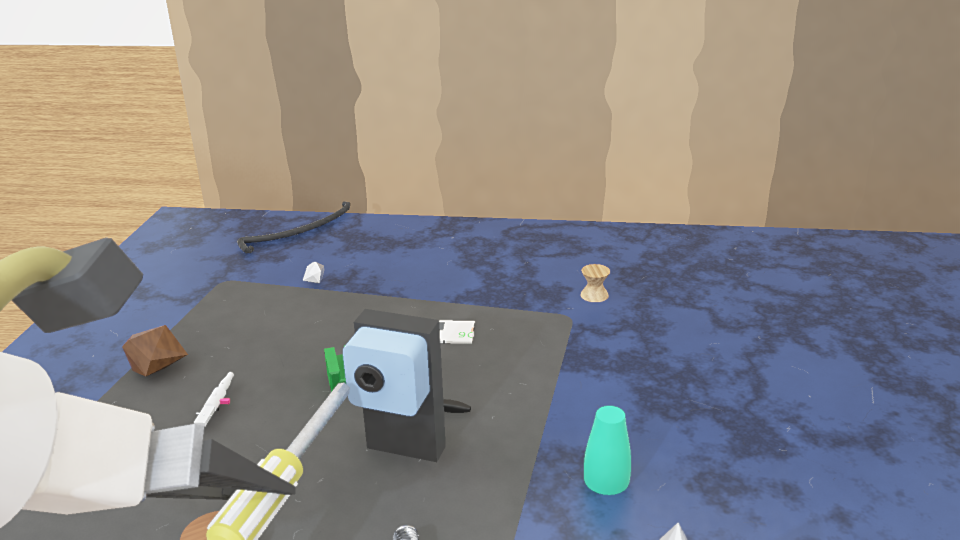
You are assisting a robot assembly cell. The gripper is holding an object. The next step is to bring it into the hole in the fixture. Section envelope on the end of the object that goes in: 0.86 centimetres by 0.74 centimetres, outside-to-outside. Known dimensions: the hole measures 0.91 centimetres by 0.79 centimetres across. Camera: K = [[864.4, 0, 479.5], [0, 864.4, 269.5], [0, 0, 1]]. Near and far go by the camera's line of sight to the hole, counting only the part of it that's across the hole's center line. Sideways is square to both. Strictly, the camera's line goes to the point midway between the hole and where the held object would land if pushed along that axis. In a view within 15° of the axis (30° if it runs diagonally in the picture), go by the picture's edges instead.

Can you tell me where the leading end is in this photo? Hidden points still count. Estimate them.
(344, 387)
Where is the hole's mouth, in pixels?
(368, 379)
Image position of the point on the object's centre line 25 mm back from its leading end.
(324, 413)
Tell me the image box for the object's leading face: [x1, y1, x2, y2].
[339, 383, 349, 392]
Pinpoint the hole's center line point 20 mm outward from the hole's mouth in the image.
(353, 399)
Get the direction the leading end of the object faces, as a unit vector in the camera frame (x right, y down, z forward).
[0.31, -0.46, 0.84]
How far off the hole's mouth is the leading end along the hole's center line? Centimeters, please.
0.6 cm
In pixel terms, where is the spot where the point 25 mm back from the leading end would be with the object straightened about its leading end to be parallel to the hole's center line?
(324, 413)
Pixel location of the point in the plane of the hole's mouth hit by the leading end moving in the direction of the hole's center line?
(348, 382)
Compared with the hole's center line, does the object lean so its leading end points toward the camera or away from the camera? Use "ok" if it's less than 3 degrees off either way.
ok
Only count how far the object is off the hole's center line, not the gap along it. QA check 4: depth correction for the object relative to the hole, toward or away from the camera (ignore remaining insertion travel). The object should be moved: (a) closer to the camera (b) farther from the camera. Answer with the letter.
a
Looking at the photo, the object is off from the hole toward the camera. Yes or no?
No
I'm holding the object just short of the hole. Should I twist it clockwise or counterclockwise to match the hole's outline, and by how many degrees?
Clockwise, 21.7 degrees.
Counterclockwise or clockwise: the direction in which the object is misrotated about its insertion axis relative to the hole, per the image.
counterclockwise
